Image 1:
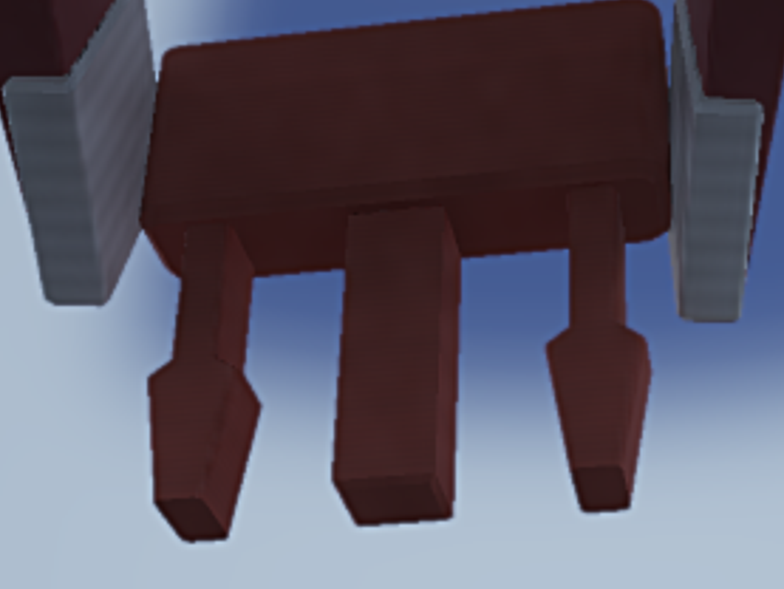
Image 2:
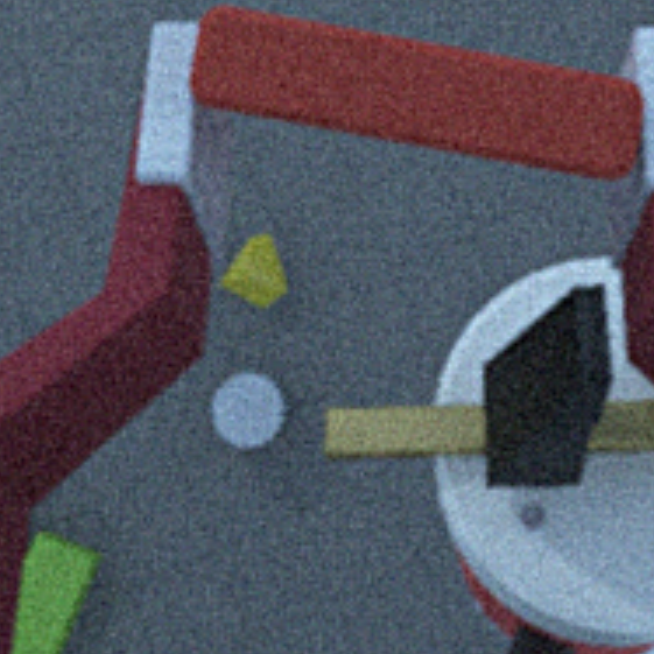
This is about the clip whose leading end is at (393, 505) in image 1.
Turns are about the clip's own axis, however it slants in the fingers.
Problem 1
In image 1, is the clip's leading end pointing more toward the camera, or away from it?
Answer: Toward
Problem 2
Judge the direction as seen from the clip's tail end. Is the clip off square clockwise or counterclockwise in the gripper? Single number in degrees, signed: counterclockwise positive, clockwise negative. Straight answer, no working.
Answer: -10
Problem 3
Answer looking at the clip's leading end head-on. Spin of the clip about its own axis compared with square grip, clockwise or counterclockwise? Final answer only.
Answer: Counterclockwise
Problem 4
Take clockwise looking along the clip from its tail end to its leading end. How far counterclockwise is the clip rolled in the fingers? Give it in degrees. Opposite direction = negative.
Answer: -10
